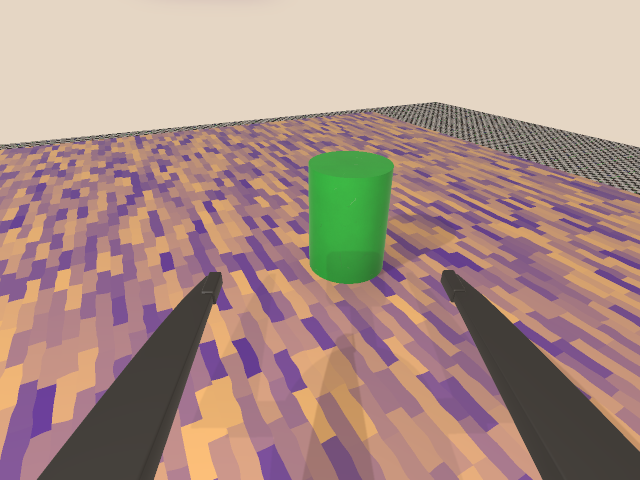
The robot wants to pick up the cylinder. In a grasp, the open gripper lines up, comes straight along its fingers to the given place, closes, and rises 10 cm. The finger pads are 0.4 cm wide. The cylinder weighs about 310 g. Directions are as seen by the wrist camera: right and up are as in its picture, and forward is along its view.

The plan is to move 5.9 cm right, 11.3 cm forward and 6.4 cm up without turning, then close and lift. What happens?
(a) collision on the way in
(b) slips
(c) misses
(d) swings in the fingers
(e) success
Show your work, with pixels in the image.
Open fingertips: [334, 182] and [467, 182]
Their height above the table: 8.3 cm
Way in: a finger hits the cylinder at [335, 188].
Answer: a
